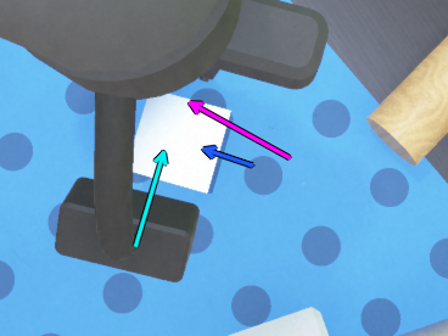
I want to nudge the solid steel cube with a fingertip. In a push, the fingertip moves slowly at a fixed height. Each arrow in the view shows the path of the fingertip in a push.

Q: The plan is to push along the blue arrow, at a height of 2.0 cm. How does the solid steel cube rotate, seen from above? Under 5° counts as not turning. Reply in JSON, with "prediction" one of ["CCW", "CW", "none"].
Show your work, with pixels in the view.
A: The push goes from [251, 165] to [204, 149].
In the view, it goes mostly left.
The center of mass is at [182, 143].
The push's line passes through the center of mass.
Pushing left, through the center of mass, slides it with almost no turn.
Answer: {"prediction": "none"}
